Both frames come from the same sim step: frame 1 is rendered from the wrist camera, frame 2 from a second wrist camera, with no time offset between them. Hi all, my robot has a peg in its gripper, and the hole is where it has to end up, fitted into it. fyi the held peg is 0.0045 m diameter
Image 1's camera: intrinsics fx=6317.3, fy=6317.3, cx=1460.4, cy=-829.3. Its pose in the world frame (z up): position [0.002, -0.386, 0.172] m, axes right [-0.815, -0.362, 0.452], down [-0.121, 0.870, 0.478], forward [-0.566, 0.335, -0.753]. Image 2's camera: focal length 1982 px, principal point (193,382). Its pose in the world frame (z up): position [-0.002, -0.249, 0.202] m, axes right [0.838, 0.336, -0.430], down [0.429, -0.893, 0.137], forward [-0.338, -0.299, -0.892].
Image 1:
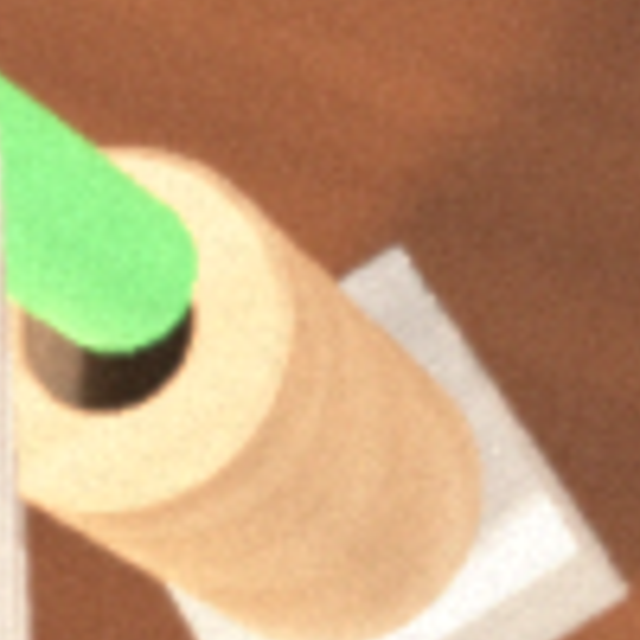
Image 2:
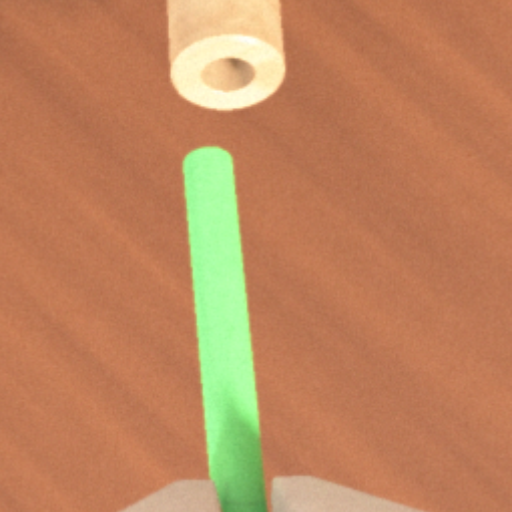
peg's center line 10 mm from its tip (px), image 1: (35,211)
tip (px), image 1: (121,271)
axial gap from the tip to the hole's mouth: 10.0 mm
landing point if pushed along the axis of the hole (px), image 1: (188,325)
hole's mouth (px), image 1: (107,325)
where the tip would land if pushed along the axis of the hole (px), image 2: (202,76)
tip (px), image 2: (207,160)

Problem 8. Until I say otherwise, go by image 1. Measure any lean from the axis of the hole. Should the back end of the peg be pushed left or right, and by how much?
Right, 1.8°

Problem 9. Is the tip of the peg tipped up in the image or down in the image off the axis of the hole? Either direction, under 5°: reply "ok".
ok
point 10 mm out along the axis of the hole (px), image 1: (36,271)
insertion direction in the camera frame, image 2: [-0.04, -0.86, 0.51]
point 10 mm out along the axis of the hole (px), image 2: (233,159)
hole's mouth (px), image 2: (228,75)

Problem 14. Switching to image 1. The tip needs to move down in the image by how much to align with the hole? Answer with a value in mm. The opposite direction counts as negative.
0.0
